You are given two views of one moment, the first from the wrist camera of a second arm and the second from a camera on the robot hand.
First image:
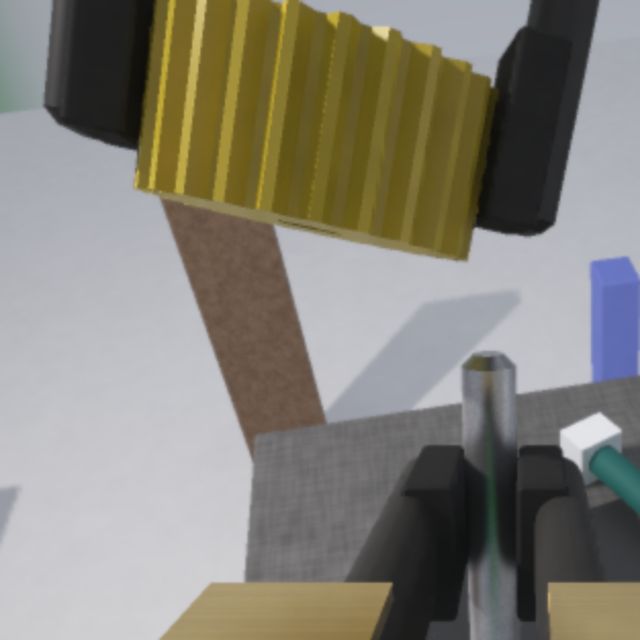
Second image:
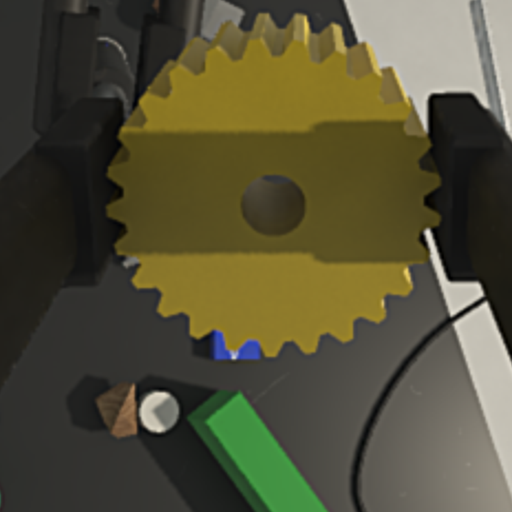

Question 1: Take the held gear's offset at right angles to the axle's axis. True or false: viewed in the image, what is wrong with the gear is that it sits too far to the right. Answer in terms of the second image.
True
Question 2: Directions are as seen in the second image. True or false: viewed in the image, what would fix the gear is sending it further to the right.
False
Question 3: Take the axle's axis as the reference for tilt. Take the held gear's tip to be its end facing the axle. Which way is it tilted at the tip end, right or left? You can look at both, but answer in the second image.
right
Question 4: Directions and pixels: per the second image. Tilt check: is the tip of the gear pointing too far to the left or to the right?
right
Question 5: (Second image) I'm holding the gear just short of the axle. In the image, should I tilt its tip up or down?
Down
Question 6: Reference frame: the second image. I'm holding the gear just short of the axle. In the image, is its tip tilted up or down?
Up
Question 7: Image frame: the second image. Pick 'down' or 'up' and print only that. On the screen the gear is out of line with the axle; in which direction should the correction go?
down
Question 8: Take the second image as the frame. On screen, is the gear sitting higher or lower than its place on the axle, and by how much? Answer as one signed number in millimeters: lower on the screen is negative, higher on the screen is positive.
+1 mm
